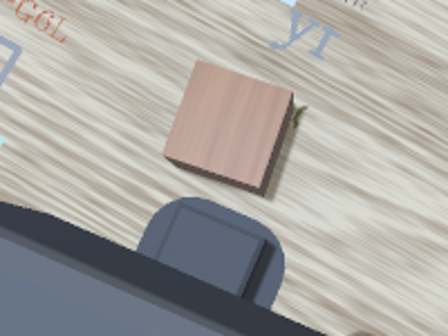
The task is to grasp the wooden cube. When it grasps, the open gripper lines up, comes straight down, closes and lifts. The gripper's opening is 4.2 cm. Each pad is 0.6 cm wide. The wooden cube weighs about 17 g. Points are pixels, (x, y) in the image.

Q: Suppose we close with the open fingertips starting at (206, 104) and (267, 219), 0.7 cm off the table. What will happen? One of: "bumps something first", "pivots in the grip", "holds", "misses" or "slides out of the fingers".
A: bumps something first
